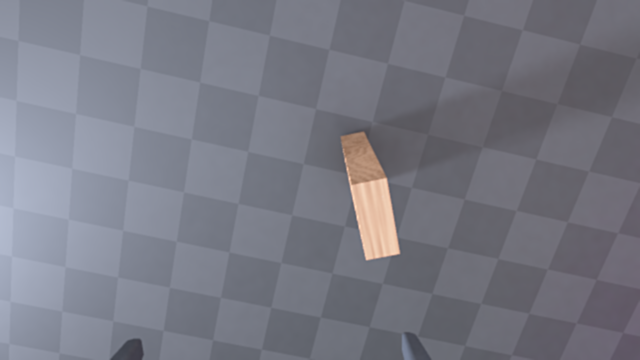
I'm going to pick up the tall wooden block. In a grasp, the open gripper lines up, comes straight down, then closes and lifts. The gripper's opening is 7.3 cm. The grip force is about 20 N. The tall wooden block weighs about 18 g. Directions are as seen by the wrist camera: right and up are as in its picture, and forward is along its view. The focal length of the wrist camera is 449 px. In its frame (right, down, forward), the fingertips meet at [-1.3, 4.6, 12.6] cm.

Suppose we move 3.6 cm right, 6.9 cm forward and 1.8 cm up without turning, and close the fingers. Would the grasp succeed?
No.
